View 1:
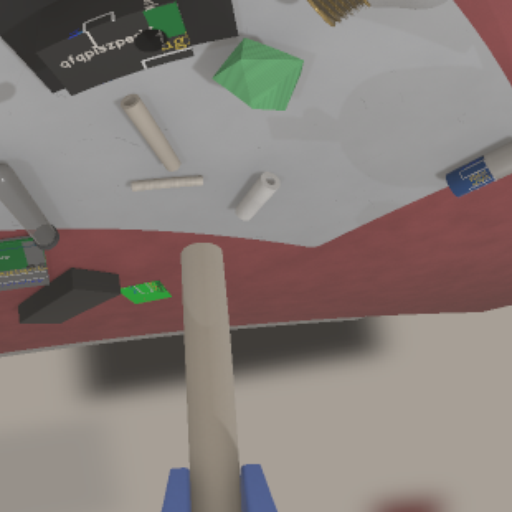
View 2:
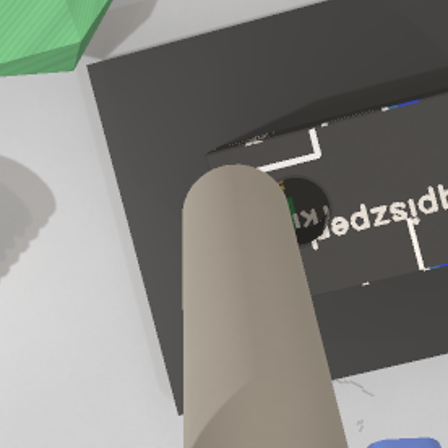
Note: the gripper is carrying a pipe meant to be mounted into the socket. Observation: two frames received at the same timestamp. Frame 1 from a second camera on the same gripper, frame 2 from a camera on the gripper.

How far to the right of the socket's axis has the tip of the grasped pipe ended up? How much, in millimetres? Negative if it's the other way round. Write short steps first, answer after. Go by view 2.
Leading end at (235, 215), socket at (295, 211)
Gap along the axis ≈ 71.3 mm
Pushed straight in, it lands at (273, 165)
Its miss has a component of 22.5 px left
Scale that way ≈ 7.07 px/mm
Offset = 22.5 / 7.07 = 3.2 mm
Final answer: -3.2

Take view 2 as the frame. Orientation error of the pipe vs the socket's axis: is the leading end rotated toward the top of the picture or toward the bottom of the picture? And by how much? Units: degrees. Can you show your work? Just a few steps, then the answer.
Leading end at (235, 215)
30 mm back along its center line: (253, 358)
If it were straight, that would be at (201, 259)
The difference has a component of 100.4 px toward the bottom of the picture
At about 14.83 px/mm, that's 100.4 / 14.83 = 6.8 mm
Its tail end leans asin(6.8 / 30) = 13° that way, so its leading end points toward the top of the picture
Final answer: up, 13°

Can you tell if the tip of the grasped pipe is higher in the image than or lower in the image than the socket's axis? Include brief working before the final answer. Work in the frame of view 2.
Leading end at (235, 215), socket at (295, 211)
Gap along the axis ≈ 71.3 mm
Pushed straight in, it lands at (273, 165)
Its miss has a component of 45.8 px toward the top of the picture
Scale that way ≈ 7.01 px/mm
Offset = 45.8 / 7.01 = 6.5 mm
Final answer: higher

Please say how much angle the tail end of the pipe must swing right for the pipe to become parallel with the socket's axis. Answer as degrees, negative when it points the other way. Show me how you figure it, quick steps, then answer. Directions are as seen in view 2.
Leading end at (235, 215)
30 mm back along its center line: (253, 358)
If it were straight, that would be at (201, 259)
The difference has a component of 50.9 px right
At about 14.94 px/mm, that's 50.9 / 14.94 = 3.4 mm
Its tail end leans asin(3.4 / 30) = 7° that way, so its leading end points left
Final answer: -7
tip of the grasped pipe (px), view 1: (201, 254)
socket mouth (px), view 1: (151, 41)
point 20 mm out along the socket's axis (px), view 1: (159, 81)
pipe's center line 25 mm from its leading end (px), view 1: (208, 357)
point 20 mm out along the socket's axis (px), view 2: (291, 226)
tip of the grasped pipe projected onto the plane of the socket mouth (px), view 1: (162, 55)
